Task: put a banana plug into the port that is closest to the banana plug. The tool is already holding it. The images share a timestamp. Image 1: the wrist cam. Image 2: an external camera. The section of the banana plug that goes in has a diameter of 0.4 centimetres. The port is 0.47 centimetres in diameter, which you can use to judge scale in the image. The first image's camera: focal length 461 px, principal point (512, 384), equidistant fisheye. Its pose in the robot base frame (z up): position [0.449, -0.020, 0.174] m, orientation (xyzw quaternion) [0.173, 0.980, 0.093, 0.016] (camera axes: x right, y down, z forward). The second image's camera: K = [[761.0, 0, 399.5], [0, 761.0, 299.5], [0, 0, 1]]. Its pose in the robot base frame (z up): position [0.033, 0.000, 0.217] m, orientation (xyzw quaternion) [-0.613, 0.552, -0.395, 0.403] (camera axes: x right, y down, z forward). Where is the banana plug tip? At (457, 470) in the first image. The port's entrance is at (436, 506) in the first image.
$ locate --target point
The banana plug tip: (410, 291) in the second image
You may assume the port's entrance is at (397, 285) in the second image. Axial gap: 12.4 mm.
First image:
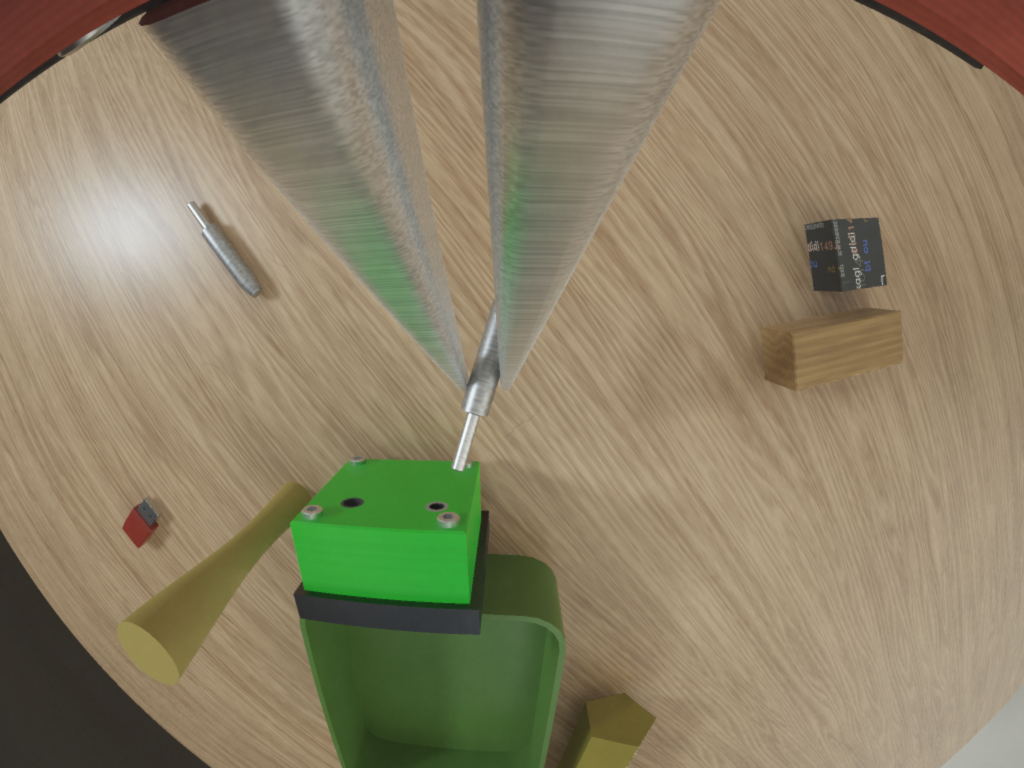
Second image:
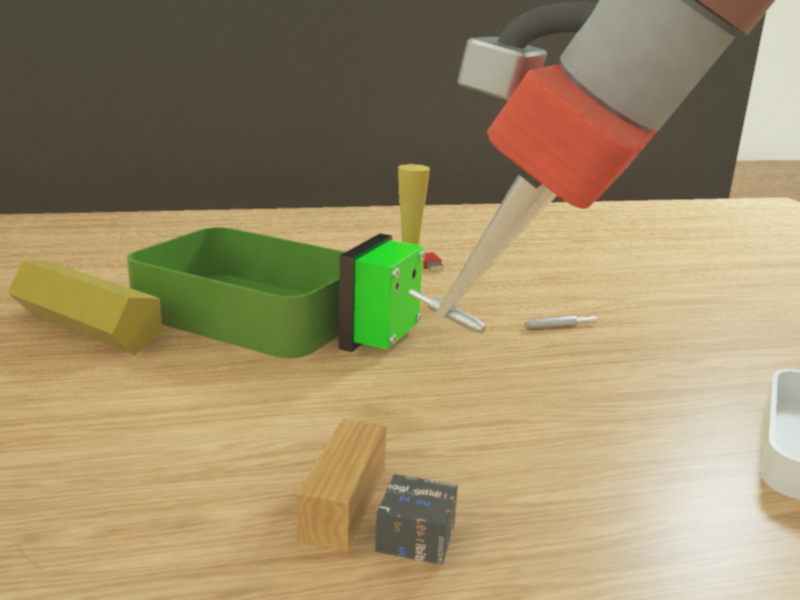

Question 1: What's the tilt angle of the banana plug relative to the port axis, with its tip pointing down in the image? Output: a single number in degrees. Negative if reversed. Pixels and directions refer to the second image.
-14

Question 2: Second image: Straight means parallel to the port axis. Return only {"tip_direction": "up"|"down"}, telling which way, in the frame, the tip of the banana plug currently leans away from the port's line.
{"tip_direction": "up"}

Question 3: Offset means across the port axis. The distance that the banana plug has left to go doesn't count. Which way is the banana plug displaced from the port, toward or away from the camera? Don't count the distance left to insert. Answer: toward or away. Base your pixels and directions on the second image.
toward

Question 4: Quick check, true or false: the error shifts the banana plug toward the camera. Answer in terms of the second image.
True

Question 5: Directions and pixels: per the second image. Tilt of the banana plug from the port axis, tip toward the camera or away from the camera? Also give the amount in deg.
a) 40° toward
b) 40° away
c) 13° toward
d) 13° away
d

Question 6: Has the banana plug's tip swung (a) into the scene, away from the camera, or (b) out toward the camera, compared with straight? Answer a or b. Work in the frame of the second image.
a

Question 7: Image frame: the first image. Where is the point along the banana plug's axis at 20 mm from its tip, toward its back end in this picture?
(476, 405)

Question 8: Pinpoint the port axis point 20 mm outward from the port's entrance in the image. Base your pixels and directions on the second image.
(425, 291)

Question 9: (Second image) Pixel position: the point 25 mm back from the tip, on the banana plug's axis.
(441, 307)

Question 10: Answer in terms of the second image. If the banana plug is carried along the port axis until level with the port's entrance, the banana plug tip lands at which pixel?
(392, 288)

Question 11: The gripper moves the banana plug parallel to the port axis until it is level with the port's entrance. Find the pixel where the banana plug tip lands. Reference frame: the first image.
(458, 507)

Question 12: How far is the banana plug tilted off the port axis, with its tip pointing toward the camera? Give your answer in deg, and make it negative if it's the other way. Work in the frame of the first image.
6

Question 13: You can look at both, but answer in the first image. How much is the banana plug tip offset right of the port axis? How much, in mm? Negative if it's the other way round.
7
